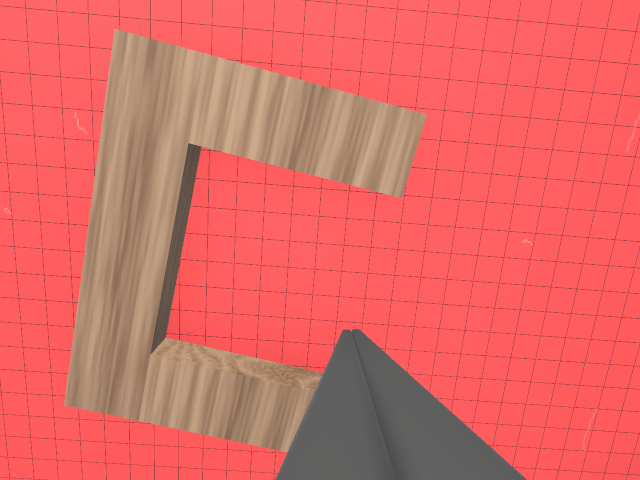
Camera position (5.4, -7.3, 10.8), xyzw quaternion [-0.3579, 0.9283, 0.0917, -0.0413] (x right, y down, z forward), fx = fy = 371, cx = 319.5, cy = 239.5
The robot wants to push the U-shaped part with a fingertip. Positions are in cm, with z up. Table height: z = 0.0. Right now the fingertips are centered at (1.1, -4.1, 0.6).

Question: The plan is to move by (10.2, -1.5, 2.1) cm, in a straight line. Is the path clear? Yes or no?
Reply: Yes

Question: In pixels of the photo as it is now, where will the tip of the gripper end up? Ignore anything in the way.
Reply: (38, 25)

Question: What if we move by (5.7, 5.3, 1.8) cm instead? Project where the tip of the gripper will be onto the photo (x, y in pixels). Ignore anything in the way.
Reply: (46, 385)

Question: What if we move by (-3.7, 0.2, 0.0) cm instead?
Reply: (432, 423)
